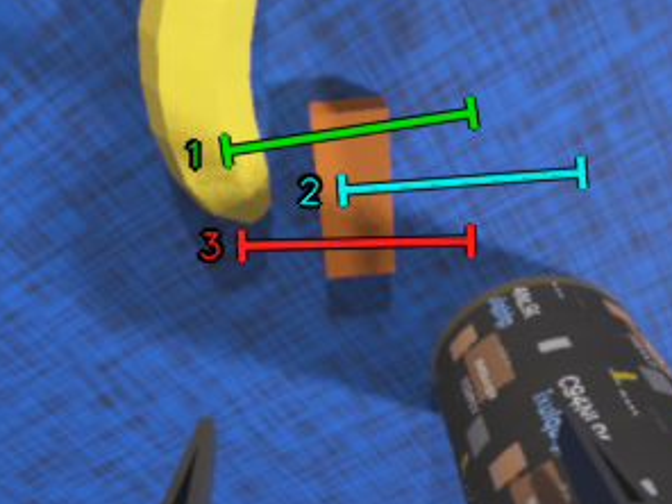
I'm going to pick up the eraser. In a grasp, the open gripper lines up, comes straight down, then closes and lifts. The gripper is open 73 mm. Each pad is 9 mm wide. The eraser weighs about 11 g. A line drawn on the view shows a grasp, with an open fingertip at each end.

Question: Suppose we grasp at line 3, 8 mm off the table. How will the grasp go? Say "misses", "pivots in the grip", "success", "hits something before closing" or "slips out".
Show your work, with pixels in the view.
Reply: Open fingertips: (241, 245) and (470, 240)
Way in: clear.
The fingers overlap it by 4 mm from their tips.
Width at the pads: 21 mm
Once gripped, the pads press on it head-on.
Weight: about 11 g
Center of mass: (353, 190), 18 mm horizontally from the middle of where it's gripped
The pads can hold that.
Answer: success
